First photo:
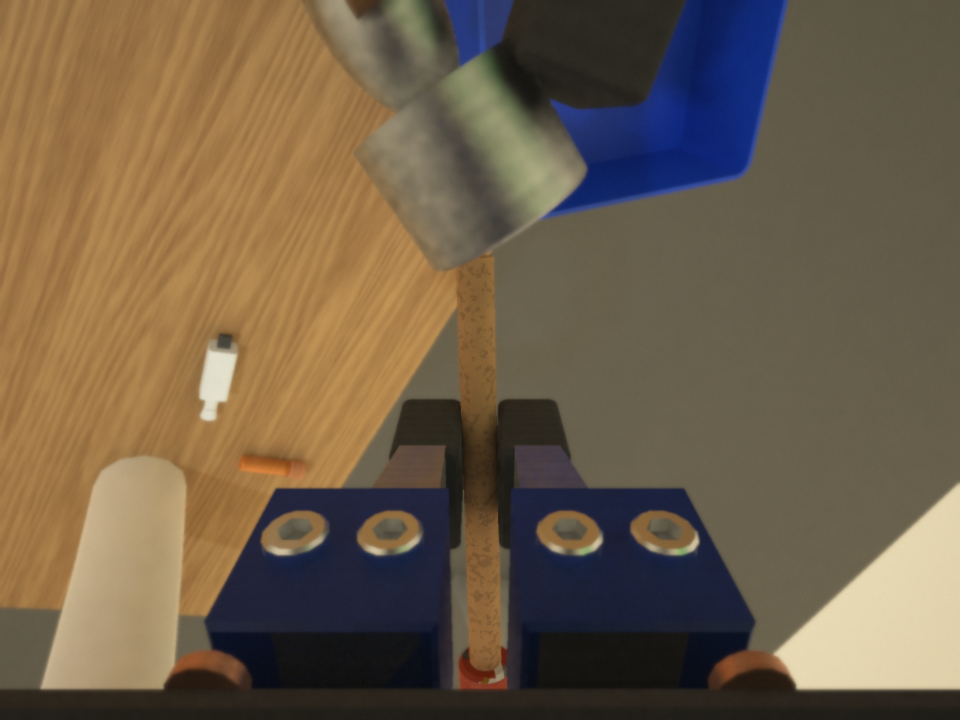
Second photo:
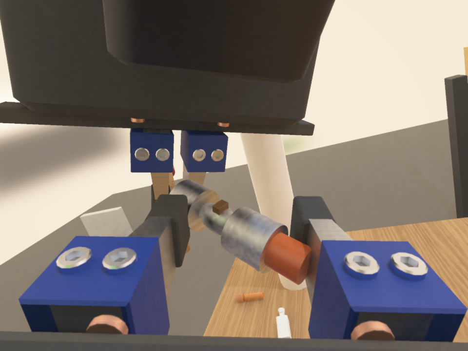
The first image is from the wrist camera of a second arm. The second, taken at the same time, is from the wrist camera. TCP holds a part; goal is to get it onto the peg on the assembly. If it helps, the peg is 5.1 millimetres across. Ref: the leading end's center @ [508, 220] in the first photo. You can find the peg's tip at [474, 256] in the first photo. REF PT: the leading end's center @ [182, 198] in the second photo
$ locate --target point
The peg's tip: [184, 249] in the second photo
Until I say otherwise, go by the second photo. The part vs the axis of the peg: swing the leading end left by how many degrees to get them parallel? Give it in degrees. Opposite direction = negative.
-32.5
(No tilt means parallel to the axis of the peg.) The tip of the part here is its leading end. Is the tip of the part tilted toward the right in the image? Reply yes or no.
no
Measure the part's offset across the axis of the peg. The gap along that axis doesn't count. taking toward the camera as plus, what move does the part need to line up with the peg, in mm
-29 mm
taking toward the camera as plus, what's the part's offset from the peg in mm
+29 mm
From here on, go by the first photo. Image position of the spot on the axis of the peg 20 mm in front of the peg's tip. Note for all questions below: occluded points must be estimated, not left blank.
[470, 92]
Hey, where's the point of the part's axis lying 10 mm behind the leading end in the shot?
[438, 106]
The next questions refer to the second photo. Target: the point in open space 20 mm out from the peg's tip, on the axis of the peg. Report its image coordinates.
[192, 289]
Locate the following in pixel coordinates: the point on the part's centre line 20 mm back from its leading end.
[225, 222]
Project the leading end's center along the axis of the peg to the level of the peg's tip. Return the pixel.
[180, 190]
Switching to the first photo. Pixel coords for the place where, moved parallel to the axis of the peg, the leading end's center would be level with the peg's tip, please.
[509, 285]
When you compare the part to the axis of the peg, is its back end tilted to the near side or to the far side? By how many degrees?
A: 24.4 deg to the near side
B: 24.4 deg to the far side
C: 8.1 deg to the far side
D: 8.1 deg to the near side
D
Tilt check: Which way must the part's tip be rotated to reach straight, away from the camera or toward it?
The tip must be rotated 8.1° toward the camera.
